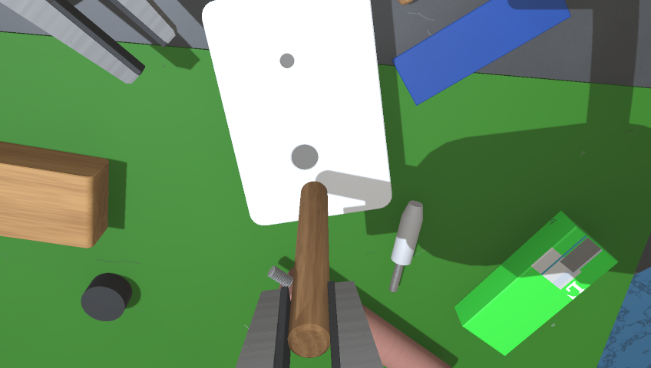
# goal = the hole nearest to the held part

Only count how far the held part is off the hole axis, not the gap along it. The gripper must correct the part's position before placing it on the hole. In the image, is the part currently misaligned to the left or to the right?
To the right

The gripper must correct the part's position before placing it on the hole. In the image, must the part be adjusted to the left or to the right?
To the left

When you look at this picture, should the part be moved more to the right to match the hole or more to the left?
left

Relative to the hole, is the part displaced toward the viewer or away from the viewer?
Away from the viewer

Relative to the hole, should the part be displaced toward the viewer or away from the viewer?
Toward the viewer
